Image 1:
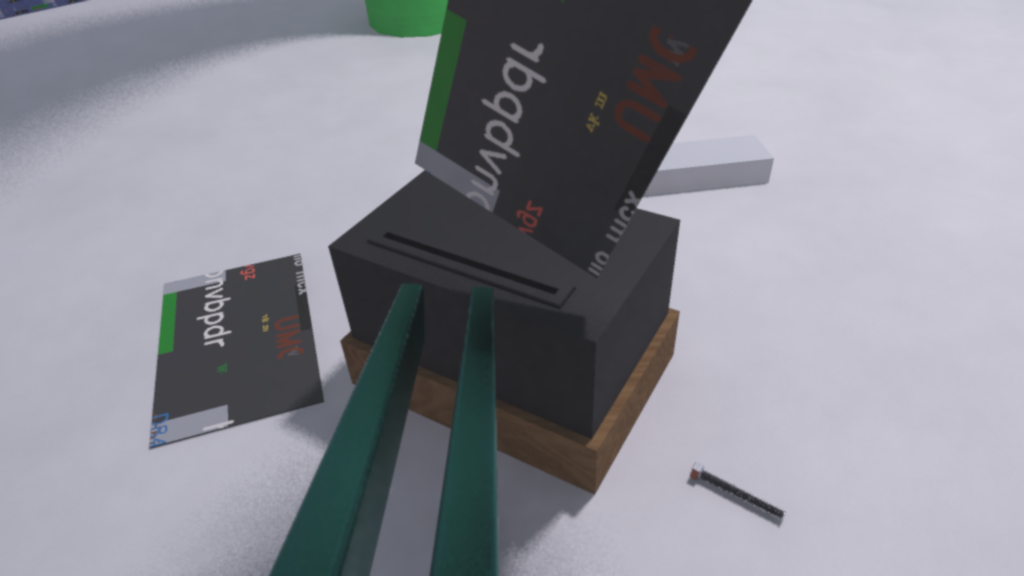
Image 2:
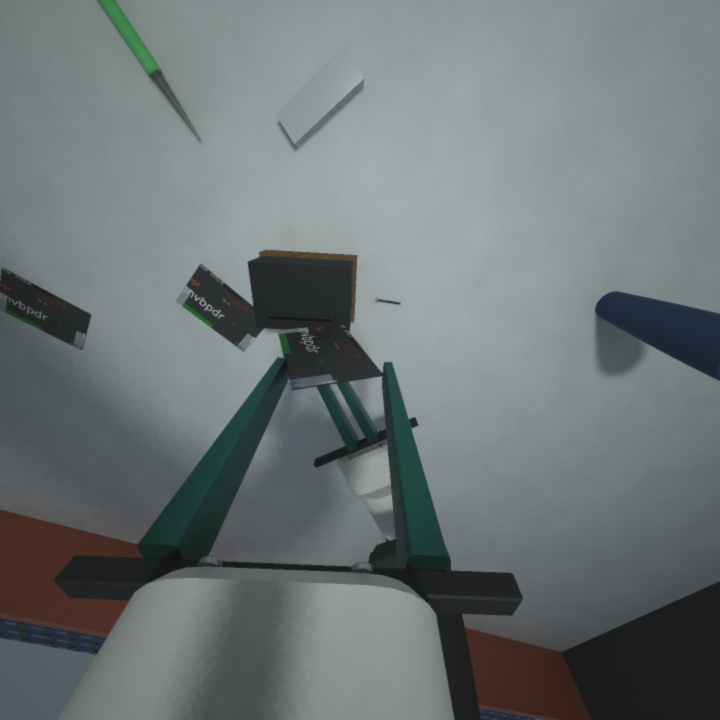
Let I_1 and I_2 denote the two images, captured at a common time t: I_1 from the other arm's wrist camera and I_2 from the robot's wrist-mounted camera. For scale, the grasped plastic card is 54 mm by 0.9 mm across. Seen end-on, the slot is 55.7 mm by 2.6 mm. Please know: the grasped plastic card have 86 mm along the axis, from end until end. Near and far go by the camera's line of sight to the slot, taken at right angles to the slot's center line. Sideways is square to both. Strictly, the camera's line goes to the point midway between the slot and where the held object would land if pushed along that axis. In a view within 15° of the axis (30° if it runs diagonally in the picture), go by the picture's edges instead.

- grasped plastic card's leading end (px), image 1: (504, 219)
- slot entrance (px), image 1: (465, 261)
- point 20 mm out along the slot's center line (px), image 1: (458, 198)
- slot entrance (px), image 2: (299, 319)
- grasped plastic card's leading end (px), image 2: (311, 327)
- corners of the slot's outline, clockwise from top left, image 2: (268, 316), (331, 319), (331, 322), (268, 318)
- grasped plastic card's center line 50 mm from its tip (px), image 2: (325, 354)
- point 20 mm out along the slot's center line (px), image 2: (294, 327)
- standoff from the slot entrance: 17.9 mm
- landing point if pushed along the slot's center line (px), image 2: (315, 320)
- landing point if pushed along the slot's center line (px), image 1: (507, 275)

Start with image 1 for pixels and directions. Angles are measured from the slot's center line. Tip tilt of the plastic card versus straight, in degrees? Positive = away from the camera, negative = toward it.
+12°

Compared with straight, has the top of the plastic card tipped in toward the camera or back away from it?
It has tipped 12 degrees in toward the camera.

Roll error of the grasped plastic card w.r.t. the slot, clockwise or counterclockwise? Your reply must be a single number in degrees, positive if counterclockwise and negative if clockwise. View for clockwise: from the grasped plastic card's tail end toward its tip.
1

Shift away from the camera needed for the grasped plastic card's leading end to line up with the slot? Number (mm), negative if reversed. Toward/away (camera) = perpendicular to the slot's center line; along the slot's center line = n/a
7.8

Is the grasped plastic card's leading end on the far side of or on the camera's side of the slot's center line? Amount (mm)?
camera's side, 7.8 mm

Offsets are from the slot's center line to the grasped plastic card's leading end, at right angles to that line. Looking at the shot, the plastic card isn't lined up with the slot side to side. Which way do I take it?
Left

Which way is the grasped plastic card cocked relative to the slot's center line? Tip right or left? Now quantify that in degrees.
left, 17°

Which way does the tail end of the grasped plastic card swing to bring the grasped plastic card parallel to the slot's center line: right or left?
left
